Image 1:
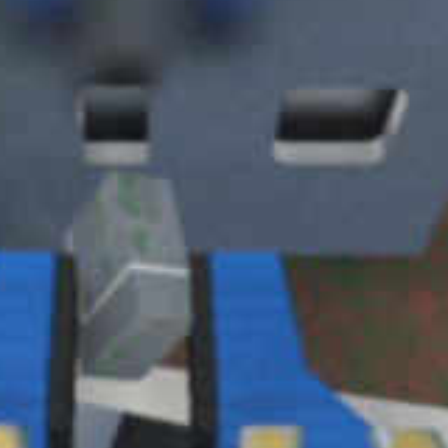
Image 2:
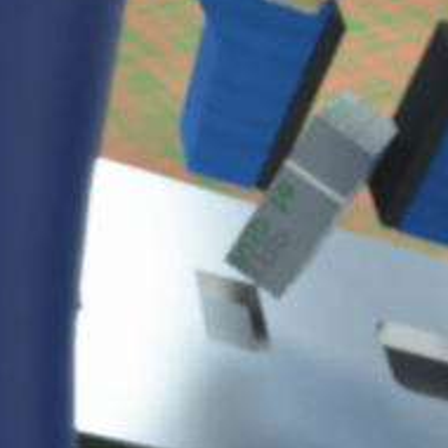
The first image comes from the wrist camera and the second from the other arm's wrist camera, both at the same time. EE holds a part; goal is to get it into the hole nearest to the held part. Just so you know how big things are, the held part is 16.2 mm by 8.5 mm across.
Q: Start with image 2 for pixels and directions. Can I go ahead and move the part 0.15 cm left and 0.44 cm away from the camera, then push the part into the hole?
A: Not yet. Tilt the part's rear end 8.3° left and 5.2° towards the camera, pivoting on its leading end. Turn it 27.4° counterclockwise, as seen from its rear end. Then make that move, and slide it straight in.

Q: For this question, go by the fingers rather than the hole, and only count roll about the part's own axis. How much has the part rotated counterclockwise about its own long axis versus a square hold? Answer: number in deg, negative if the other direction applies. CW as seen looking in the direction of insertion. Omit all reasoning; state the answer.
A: -27.2
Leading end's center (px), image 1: [113, 209]
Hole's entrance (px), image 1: [115, 126]
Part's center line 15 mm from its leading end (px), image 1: [131, 304]
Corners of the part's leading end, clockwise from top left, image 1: [112, 168], [168, 179], [115, 246], [61, 238]
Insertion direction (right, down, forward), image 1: [0.00, -0.83, 0.56]
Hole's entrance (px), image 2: [232, 311]
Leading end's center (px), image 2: [267, 262]
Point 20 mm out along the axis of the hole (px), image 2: [291, 181]
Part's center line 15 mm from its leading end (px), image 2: [331, 165]
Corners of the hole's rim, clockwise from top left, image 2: [193, 267], [257, 284], [274, 357], [206, 339]
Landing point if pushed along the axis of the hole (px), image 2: [236, 330]
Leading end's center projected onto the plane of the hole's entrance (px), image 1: [114, 147]

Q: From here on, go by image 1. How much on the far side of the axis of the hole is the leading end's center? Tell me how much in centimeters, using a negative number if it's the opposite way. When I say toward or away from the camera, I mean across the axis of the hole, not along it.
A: 0.46
